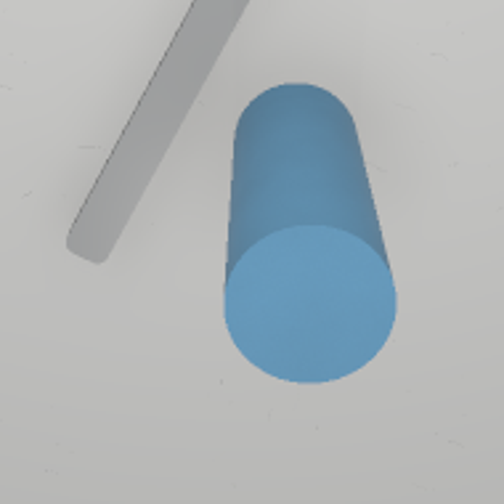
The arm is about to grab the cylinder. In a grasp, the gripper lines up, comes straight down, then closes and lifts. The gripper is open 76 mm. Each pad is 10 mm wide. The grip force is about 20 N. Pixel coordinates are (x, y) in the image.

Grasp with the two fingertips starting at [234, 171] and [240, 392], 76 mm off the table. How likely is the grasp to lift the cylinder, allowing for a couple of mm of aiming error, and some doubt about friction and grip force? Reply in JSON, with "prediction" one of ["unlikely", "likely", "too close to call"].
{"prediction": "unlikely"}
